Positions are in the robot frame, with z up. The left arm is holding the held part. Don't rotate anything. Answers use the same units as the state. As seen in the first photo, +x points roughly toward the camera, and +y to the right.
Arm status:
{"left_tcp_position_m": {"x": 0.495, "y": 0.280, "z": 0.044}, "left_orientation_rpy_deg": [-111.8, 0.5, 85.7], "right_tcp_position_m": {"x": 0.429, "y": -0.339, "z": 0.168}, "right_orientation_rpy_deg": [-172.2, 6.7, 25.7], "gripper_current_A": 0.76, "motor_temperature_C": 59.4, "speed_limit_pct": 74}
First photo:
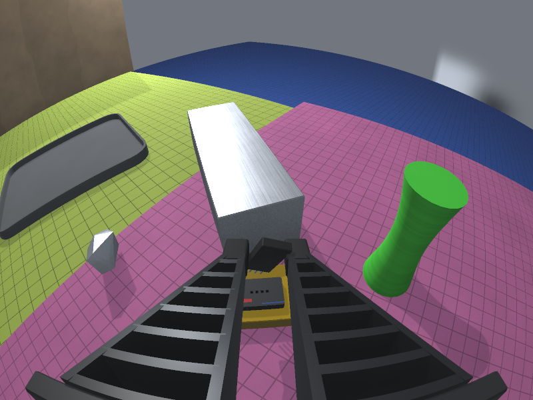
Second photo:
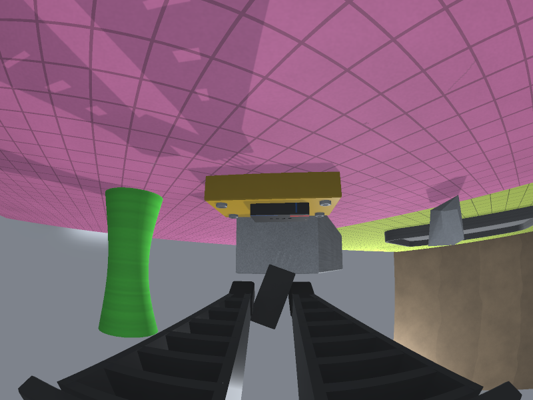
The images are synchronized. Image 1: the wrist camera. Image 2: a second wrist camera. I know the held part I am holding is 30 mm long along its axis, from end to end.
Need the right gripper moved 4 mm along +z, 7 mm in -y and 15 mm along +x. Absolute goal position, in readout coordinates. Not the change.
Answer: {"x": 0.444, "y": -0.346, "z": 0.172}
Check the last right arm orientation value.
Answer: [-172.2, 6.7, 25.7]
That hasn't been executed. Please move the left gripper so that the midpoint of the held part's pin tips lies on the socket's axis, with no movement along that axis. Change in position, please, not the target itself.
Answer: {"x": 0.003, "y": 0.003, "z": 0.000}
